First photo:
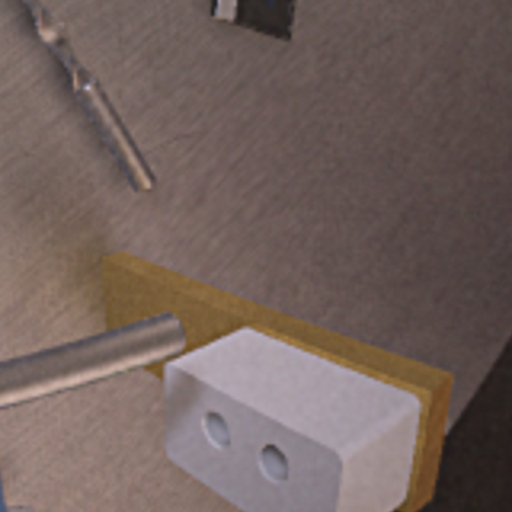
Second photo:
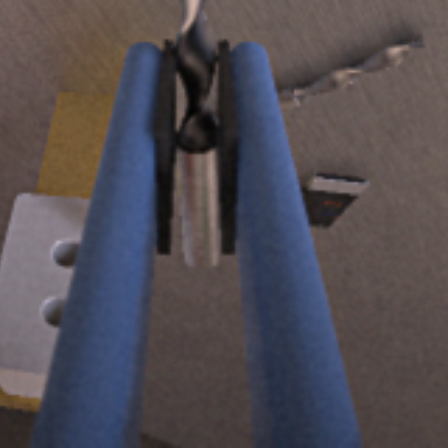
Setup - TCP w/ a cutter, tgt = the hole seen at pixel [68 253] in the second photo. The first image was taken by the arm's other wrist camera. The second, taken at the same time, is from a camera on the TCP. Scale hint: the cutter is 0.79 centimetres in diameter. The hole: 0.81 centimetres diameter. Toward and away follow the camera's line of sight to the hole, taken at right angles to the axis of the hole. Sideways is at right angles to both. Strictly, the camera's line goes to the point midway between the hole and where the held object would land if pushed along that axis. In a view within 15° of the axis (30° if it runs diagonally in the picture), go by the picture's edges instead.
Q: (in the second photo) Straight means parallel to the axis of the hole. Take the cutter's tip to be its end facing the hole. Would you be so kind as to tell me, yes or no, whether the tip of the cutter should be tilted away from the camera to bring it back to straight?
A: Yes

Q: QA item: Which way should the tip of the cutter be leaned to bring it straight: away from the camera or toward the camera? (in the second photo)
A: The tip should be leaned 8° away from the camera.

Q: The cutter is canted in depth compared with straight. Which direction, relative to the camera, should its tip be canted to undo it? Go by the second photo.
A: Away from the camera

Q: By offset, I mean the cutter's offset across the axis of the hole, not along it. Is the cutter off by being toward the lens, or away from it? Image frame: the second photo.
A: Toward the lens, 16.1 mm.

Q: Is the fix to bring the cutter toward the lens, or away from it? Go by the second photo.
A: Away from the lens, 16.1 mm.

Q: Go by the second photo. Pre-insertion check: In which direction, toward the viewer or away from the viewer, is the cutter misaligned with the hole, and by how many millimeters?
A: Toward the viewer, 16.1 mm

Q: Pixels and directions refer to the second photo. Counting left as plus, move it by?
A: 30.8 mm

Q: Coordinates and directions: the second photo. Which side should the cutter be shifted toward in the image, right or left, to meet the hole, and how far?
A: Left, 30.8 mm

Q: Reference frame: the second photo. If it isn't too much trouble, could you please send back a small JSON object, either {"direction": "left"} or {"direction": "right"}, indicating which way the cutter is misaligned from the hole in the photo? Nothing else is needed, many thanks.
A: {"direction": "right"}
